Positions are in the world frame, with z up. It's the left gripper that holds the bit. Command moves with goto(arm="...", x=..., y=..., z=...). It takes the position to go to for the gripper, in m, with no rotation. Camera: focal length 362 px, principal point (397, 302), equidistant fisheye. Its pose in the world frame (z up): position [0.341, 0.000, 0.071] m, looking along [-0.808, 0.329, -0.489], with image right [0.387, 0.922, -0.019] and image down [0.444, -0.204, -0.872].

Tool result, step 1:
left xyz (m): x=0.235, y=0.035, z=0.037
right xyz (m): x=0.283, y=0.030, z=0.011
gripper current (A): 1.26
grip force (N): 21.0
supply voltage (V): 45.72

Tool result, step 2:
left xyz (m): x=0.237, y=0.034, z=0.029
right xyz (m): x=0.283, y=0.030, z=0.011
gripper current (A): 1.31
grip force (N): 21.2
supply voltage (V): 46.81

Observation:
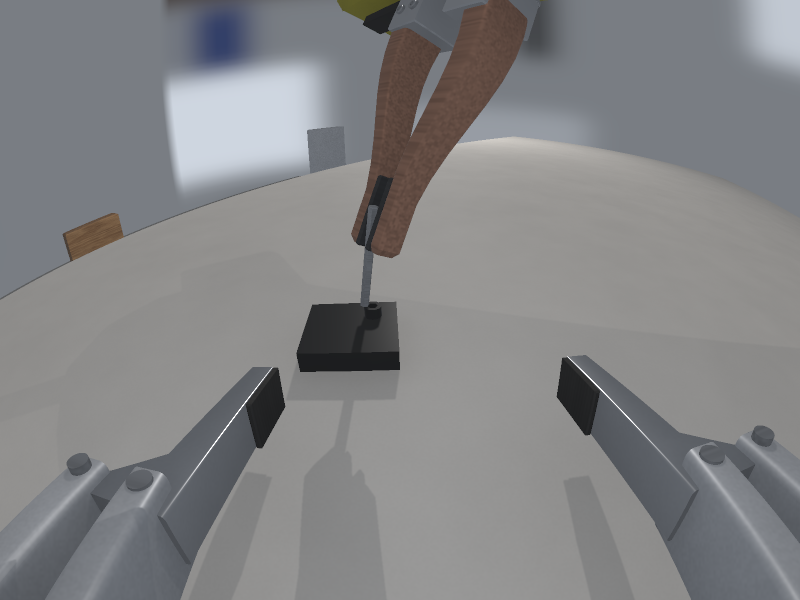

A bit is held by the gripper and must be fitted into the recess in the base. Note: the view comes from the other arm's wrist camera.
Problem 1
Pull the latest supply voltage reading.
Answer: 46.81 V
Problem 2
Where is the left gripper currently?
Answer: x=0.237, y=0.034, z=0.029
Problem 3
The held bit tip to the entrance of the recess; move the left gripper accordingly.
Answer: goto(arm="left", x=0.238, y=0.037, z=0.029)
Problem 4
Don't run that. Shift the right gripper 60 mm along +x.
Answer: goto(arm="right", x=0.343, y=0.030, z=0.011)
